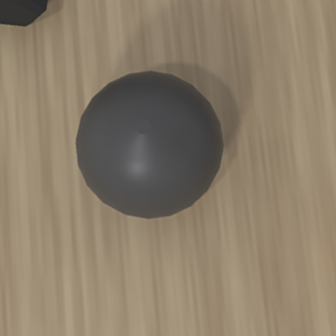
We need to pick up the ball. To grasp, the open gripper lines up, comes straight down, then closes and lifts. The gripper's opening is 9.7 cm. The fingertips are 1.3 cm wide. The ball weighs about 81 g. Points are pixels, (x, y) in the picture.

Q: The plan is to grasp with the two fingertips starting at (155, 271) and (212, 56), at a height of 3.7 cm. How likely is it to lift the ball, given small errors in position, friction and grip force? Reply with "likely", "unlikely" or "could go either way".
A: could go either way
